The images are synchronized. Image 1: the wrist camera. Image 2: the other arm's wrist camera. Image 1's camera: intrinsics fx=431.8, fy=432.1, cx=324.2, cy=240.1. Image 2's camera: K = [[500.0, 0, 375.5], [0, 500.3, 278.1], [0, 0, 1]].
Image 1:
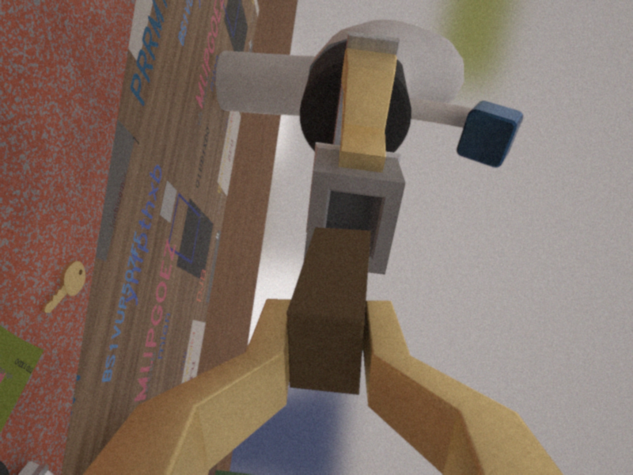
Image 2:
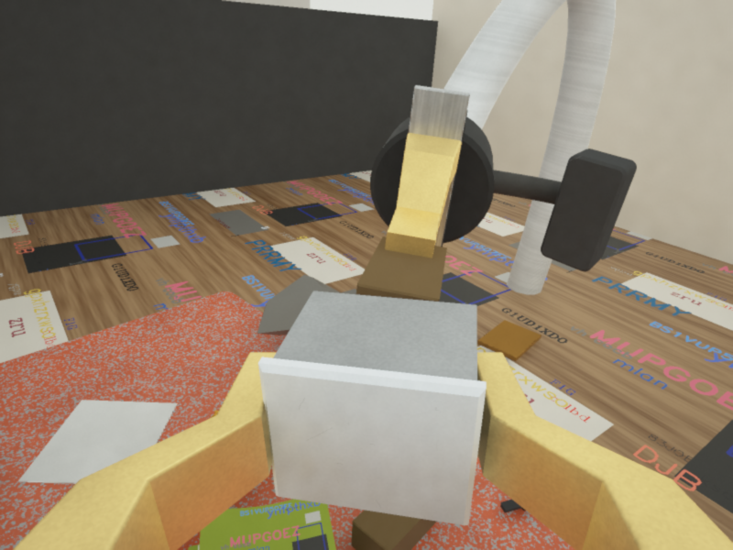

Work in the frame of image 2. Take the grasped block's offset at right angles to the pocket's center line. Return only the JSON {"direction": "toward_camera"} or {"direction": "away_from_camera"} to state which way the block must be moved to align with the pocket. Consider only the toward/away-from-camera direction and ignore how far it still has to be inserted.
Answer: {"direction": "toward_camera"}

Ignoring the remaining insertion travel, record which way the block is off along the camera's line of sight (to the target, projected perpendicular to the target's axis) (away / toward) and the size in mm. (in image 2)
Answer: Away, 3.7 mm

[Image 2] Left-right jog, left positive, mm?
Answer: -2.3 mm

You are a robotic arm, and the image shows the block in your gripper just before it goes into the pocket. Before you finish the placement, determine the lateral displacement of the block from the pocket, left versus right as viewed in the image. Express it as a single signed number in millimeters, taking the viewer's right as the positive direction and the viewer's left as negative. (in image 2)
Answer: -2.3 mm

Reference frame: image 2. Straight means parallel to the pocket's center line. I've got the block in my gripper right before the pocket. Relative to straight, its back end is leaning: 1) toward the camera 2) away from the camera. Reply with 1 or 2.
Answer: 2

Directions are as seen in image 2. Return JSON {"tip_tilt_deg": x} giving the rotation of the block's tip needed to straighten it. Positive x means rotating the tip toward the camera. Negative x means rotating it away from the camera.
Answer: {"tip_tilt_deg": -5}
